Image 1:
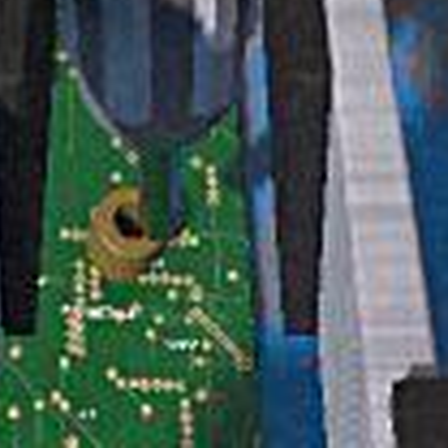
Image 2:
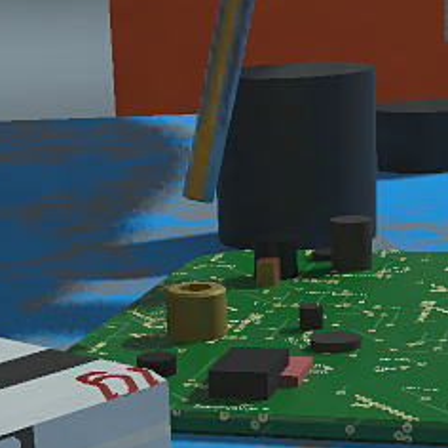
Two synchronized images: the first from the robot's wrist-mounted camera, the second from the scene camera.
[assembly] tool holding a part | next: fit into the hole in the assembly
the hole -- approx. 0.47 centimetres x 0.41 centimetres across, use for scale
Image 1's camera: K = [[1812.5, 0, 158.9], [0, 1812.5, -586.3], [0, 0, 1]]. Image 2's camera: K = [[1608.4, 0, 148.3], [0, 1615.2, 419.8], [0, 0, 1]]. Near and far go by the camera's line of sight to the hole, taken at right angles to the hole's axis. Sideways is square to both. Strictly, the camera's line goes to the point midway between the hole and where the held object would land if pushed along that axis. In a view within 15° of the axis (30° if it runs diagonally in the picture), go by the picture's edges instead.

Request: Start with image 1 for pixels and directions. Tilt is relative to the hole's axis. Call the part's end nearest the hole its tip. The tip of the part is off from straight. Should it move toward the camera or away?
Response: toward

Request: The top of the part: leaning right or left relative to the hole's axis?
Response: Left

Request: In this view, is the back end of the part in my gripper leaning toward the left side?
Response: Yes

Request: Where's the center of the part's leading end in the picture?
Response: (159, 223)

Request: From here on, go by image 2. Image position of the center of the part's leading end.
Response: (197, 200)

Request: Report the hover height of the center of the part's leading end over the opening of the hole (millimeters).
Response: 10.5 mm

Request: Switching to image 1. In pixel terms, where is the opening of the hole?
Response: (131, 220)

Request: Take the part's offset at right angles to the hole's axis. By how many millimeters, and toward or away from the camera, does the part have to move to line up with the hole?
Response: 4.7 mm away from the camera.

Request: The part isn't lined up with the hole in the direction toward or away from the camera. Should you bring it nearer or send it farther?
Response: Farther

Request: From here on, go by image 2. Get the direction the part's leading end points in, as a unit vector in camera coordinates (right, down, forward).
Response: [-0.19, 0.96, 0.21]

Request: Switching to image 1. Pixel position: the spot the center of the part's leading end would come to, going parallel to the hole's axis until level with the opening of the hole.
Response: (140, 269)

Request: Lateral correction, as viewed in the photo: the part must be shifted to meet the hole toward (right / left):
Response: Left

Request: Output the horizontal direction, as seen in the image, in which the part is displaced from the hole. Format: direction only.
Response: right

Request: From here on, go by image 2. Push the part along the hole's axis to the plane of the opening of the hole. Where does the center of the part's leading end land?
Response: (200, 278)

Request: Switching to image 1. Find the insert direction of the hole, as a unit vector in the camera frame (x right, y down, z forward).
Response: [-0.20, 0.76, 0.62]

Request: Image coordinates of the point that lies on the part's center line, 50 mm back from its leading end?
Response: (159, 34)

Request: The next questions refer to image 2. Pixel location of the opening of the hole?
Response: (195, 287)
